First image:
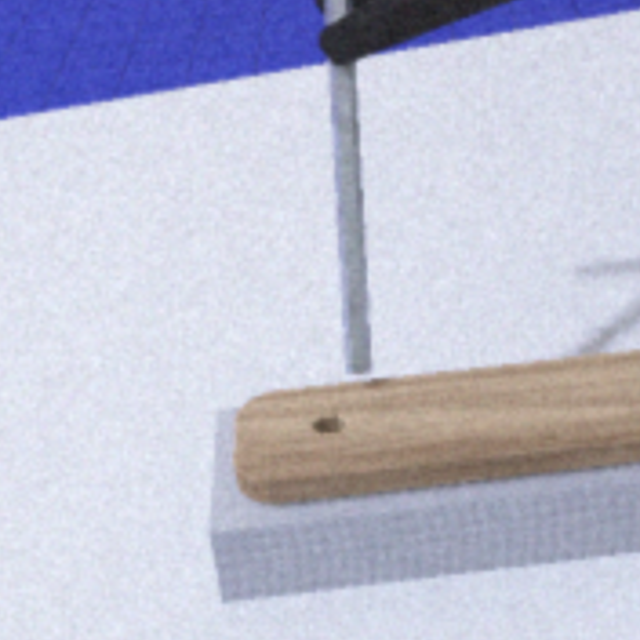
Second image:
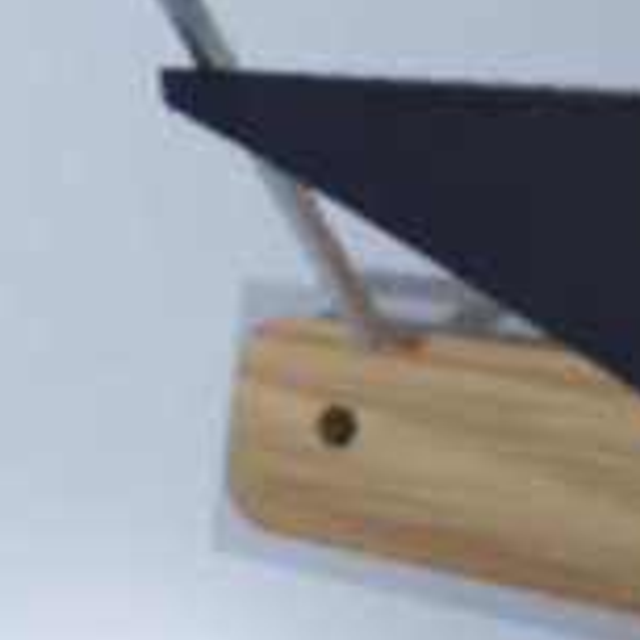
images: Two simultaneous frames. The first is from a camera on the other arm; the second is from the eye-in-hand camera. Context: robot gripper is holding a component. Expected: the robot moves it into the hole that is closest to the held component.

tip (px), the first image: (358, 373)
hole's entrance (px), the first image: (329, 423)
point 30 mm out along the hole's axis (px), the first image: (303, 228)
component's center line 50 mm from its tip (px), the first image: (339, 22)
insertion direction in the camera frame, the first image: [0.05, 0.86, 0.51]
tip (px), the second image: (377, 342)
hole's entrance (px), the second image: (337, 426)
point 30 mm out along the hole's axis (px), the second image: (175, 395)
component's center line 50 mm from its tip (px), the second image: (194, 23)
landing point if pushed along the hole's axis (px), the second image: (386, 344)
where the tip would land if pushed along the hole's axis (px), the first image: (360, 385)

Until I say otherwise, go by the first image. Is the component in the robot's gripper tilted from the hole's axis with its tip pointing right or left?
left

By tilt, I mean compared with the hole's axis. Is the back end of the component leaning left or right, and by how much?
Right, 4°

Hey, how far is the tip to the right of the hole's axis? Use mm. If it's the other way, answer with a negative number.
+5

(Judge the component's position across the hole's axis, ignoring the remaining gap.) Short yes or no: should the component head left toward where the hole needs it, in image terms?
Yes

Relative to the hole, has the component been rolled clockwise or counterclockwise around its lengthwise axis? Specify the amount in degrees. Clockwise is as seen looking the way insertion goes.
Hard to tell from this view: probably between 5° clockwise and 25° counterclockwise. I'd look again from closer, or from another side.

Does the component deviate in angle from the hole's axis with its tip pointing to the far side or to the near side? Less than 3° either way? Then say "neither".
near side

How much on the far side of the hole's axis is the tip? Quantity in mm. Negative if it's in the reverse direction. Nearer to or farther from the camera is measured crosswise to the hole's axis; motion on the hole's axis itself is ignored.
+9

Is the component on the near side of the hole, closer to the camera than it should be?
No

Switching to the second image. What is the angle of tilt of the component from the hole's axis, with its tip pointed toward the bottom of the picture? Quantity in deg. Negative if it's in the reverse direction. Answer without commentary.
+29

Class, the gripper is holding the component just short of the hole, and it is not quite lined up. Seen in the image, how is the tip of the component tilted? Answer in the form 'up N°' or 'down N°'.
down 29°

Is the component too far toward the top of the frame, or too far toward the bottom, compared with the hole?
Too far toward the top

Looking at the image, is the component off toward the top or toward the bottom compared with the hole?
It's off toward the top of the image.

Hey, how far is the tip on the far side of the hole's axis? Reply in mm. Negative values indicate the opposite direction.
-4

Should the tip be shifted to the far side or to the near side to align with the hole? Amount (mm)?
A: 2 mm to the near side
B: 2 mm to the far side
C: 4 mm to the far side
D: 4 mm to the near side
C
